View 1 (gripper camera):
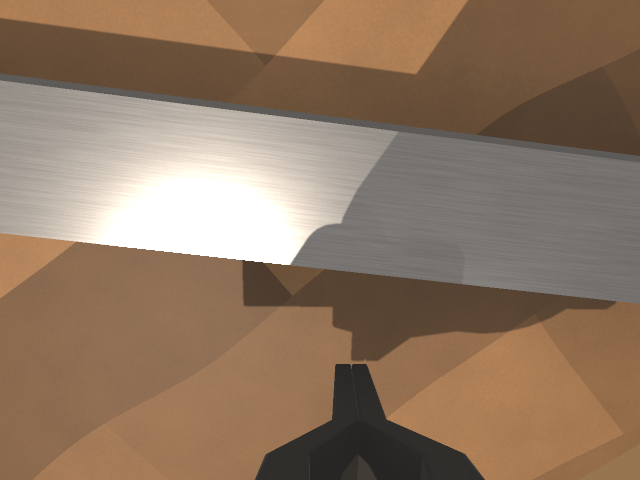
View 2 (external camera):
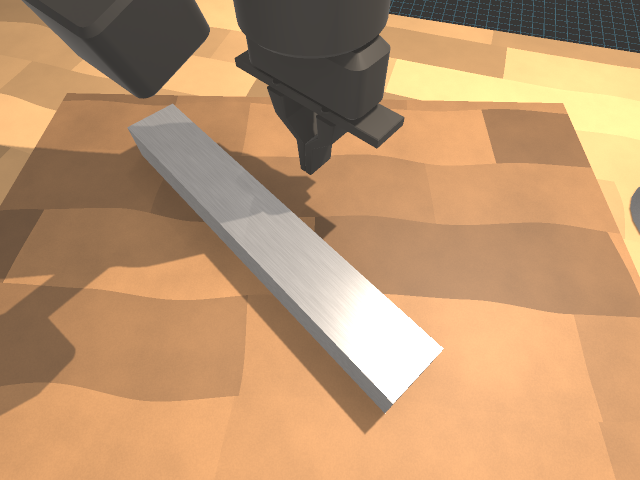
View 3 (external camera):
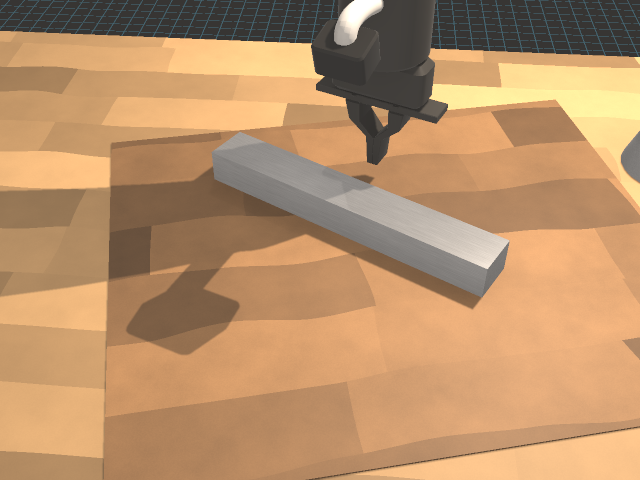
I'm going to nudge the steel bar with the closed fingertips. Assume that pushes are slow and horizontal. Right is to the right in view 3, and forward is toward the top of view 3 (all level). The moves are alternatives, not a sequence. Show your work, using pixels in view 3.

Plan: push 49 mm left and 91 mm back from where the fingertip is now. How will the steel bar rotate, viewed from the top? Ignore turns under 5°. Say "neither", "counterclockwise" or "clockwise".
Center of mass: (350, 207)
Path: (377, 157) to (314, 230)
Looking along the push, its line passes 5 mm right of the center of mass.
Pushing on the right turns it counterclockwise.
Answer: counterclockwise

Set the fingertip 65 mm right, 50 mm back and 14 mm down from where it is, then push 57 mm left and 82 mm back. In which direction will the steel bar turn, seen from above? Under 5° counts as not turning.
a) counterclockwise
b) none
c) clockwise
Center of mass: (350, 207)
Path: (464, 209) to (398, 283)
Looking along the push, its line passes 70 mm left of the center of mass.
Pushing on the left turns it clockwise.
Answer: c

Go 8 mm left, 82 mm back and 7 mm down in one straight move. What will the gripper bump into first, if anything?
Path of the gripper's tip: (377, 157) to (371, 230)
Height above the table: 23 mm to 15 mm
After 32 mm, a finger hits the steel bar at (363, 181).
Answer: The steel bar

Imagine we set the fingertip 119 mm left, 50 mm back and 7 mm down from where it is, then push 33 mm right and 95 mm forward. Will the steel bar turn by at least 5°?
Center of mass: (350, 207)
Path: (223, 202) to (272, 133)
Looking along the push, its line passes 92 mm left of the center of mass.
Pushing on the left turns it clockwise.
Answer: Yes

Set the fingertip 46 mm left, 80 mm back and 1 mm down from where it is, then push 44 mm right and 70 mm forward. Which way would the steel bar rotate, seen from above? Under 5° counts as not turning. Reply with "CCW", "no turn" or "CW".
Center of mass: (350, 207)
Path: (319, 221) to (375, 165)
Looking along the push, its line passes 5 mm left of the center of mass.
Pushing on the left turns it clockwise.
Answer: CW
